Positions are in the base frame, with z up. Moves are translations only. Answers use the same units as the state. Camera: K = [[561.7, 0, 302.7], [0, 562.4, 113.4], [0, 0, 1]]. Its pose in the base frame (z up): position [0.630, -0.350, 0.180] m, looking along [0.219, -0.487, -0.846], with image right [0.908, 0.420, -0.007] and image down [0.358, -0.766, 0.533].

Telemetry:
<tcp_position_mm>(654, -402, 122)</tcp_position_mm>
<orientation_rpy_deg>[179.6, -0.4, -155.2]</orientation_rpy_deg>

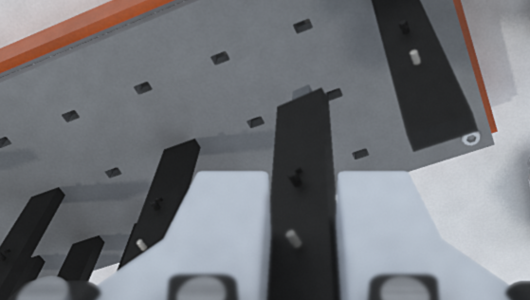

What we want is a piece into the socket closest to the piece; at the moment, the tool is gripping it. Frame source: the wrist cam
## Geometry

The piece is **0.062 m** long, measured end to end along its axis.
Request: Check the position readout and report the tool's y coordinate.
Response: -402
